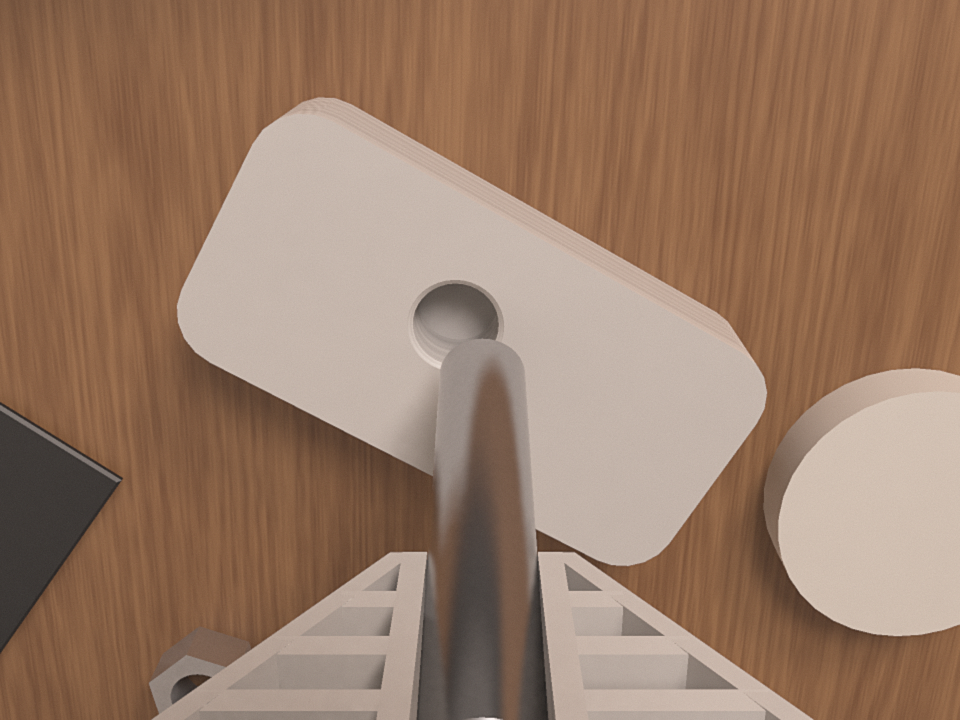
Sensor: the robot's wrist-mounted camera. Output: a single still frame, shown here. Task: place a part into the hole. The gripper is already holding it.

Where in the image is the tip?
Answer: [482, 375]
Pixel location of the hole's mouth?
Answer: [455, 326]
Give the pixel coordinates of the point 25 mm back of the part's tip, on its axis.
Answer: [482, 471]
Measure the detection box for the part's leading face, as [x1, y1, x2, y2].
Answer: [439, 339, 524, 410]
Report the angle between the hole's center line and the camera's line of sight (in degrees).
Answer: 19
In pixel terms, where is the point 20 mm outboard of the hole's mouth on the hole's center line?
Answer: [451, 369]
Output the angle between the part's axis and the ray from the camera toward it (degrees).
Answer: 32
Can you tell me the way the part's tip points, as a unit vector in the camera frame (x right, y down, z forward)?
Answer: [0.00, -0.51, 0.86]
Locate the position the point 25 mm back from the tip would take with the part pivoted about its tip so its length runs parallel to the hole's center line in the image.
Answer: [480, 443]
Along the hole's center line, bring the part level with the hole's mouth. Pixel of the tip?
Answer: [483, 351]
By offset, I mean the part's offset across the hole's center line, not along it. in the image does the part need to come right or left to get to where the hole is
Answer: left
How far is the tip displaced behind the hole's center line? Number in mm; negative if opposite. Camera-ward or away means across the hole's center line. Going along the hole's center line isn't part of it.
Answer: 4
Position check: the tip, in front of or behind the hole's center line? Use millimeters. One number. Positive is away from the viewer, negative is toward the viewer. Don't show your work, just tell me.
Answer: 4
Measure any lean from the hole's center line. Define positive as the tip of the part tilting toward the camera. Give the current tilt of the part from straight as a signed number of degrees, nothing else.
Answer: 10
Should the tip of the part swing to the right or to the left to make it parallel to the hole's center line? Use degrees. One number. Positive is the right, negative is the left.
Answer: 1
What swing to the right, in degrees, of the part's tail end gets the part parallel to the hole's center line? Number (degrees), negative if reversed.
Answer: -1
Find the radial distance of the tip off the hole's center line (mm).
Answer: 6
